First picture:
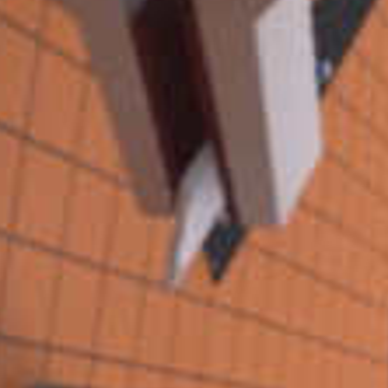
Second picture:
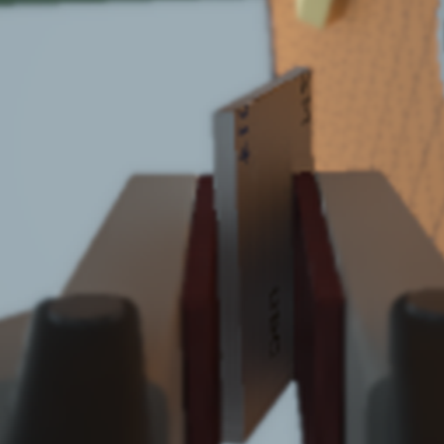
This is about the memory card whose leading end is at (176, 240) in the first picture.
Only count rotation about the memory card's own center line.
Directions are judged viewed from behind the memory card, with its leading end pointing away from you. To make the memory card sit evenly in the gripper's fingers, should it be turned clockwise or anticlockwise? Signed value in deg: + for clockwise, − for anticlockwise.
20
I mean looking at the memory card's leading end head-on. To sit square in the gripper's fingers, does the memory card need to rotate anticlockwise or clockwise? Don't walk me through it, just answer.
anticlockwise
